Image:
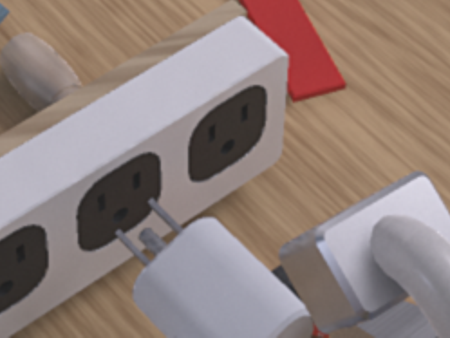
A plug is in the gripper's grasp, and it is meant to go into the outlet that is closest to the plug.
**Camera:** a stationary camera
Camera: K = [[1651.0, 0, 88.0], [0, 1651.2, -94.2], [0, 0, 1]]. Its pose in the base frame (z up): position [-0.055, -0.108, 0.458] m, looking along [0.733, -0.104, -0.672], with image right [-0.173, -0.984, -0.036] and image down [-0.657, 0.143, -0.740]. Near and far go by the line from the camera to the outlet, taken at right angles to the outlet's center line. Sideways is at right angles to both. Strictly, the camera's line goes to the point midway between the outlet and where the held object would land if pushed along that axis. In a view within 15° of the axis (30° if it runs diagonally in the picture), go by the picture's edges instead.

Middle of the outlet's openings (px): (119, 202)
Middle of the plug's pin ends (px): (139, 225)
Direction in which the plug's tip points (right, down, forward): [-0.64, -0.55, 0.54]
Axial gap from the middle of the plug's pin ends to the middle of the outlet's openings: 11.6 mm
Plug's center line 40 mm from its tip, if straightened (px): (230, 320)
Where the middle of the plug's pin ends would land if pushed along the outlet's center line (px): (114, 199)
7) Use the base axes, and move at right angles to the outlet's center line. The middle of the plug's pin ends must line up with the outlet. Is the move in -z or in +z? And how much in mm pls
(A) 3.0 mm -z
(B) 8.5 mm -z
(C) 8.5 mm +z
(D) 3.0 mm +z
A
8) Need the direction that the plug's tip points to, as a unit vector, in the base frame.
[0.87, 0.49, 0.07]
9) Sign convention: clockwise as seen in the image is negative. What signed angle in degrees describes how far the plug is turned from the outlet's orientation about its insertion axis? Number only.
18.5
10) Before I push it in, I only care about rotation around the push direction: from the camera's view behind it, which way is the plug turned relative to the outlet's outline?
Counterclockwise
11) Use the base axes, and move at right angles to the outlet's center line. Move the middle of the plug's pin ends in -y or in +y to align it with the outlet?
-y
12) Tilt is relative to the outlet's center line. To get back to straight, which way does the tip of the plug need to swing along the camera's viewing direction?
Away from the camera
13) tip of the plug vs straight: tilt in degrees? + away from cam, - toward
-4.7°
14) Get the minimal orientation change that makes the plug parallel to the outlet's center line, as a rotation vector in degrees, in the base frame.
[-2, 3, -3]
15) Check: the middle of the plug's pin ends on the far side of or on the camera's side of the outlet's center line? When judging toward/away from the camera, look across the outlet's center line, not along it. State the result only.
Camera's side
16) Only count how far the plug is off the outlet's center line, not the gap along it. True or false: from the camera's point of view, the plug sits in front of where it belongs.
True
